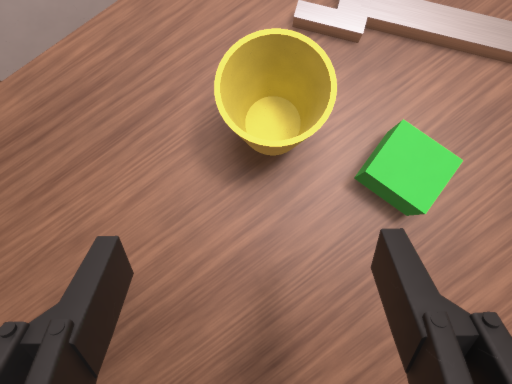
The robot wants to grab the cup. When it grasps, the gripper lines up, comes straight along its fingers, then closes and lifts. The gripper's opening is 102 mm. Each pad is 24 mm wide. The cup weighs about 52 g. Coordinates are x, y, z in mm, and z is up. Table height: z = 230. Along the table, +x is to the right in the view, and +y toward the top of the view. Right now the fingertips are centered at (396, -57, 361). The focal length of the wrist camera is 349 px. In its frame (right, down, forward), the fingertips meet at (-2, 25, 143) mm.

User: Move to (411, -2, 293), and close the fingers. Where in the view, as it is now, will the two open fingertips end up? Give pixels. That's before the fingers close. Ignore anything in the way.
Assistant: (197, 158) and (362, 152)

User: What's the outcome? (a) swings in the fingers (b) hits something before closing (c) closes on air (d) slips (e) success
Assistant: d

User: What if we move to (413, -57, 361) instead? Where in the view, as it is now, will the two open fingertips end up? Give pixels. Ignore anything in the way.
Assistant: (168, 255) and (418, 249)

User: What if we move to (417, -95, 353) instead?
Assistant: (179, 346) and (423, 341)

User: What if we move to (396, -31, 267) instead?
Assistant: (182, 207) and (330, 203)
